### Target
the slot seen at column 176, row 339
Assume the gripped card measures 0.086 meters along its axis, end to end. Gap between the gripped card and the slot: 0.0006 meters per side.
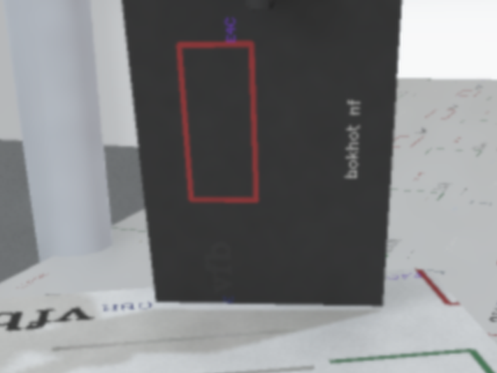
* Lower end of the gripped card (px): (267, 304)
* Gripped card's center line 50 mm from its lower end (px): (262, 85)
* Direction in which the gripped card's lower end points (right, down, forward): [0.04, 0.82, 0.57]
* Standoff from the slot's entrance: 1 mm
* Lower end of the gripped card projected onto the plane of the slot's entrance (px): (268, 309)
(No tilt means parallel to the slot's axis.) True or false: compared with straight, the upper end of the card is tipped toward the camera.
True
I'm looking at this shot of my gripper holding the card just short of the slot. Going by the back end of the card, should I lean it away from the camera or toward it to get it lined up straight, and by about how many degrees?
Away from the camera, 7°
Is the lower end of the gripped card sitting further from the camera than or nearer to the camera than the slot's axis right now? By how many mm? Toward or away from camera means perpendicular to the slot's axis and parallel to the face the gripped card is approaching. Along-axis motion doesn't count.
Further, 15 mm
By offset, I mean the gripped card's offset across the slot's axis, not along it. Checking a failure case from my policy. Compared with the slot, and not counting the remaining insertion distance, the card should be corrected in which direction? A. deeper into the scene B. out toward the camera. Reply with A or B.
B
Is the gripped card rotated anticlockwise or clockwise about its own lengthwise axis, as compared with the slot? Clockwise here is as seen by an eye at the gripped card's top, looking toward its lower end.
Clockwise
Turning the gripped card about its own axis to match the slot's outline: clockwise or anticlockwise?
Anticlockwise
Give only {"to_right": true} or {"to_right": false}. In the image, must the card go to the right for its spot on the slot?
{"to_right": false}
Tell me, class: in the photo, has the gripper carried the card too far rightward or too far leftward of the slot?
It has carried it too far rightward.
